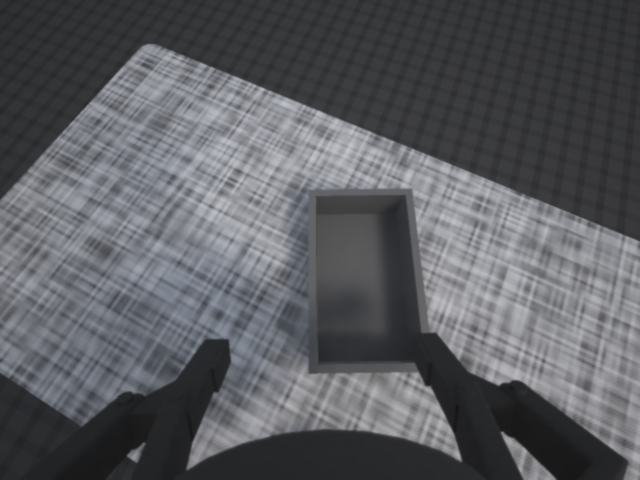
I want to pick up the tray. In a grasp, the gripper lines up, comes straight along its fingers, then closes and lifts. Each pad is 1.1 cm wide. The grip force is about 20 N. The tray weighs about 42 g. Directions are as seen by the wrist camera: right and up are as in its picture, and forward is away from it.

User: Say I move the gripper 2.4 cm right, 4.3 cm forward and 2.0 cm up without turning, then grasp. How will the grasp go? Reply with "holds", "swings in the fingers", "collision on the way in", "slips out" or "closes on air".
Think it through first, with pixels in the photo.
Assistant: Open fingertips: (295, 285) and (432, 281)
Their height above the table: 1.6 cm
Way in: clear.
The fingers overlap it by 2.0 cm from their tips.
Width at the pads: 5.7 cm
Once gripped, the pads press on it head-on.
Weight: about 42 g
Center of mass: (361, 279)
The pads can hold that.
Answer: holds

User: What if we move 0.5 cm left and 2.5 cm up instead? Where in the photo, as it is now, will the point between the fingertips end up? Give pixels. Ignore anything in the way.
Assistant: (308, 286)

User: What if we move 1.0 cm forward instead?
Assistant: (321, 339)

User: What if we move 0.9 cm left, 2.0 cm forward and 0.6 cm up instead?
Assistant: (301, 320)

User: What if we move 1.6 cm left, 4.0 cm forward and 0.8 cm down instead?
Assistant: (291, 336)
